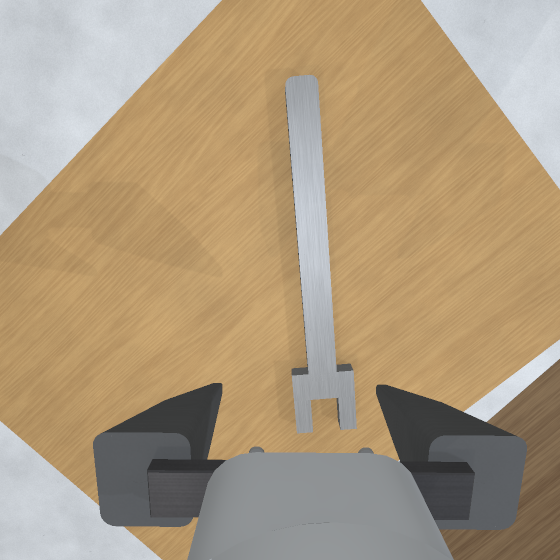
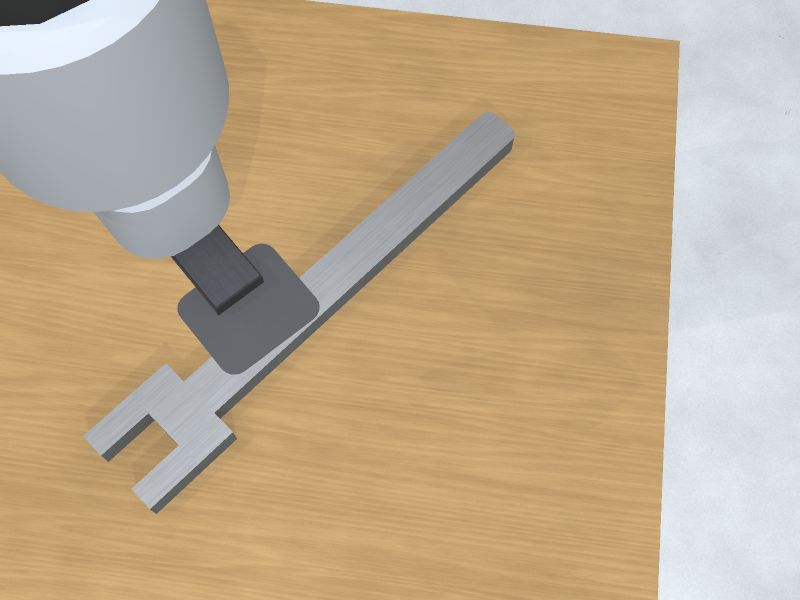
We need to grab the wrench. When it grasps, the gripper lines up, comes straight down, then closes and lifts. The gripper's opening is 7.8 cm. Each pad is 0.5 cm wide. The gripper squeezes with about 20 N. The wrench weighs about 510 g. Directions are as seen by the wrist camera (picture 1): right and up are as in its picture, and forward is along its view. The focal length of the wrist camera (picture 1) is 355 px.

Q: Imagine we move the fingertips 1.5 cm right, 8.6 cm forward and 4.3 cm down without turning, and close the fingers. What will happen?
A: It swings in the fingers, since they grip too far from its center of mass.

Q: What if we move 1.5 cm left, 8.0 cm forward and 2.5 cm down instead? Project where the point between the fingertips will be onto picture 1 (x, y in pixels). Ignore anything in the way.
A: (273, 389)

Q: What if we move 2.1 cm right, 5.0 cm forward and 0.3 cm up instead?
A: (327, 360)

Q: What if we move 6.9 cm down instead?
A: (299, 523)

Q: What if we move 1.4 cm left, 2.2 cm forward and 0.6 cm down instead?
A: (272, 387)
